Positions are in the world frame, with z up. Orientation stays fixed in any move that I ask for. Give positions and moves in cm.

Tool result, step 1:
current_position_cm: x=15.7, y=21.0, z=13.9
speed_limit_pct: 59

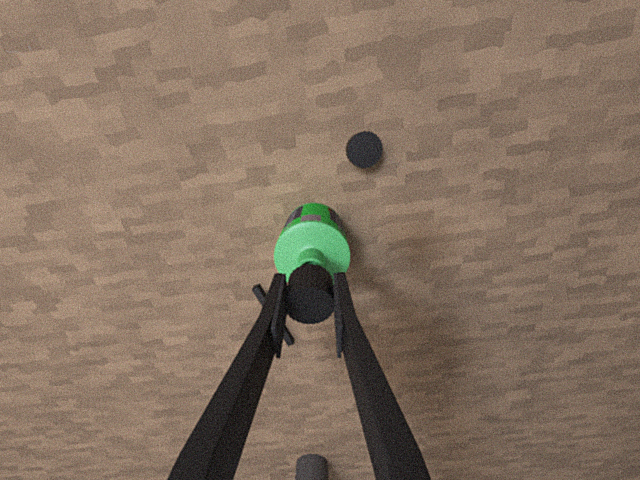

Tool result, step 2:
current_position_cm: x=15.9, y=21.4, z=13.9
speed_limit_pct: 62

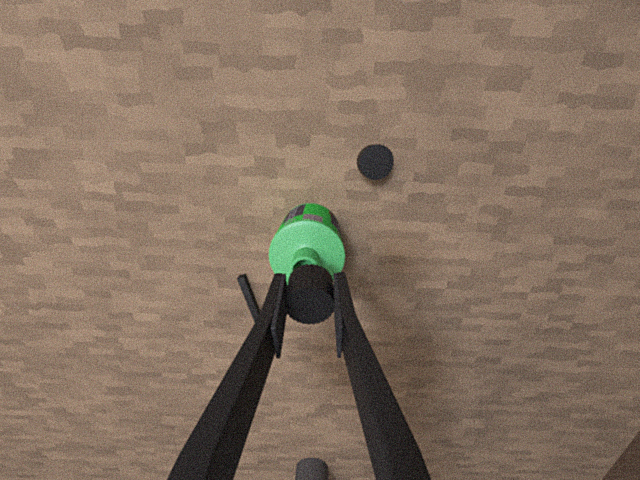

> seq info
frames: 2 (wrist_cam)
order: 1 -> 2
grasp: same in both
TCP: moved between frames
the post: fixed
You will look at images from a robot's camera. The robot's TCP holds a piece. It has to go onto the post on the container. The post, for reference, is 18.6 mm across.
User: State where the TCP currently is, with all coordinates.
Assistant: x=15.9, y=21.4, z=13.9
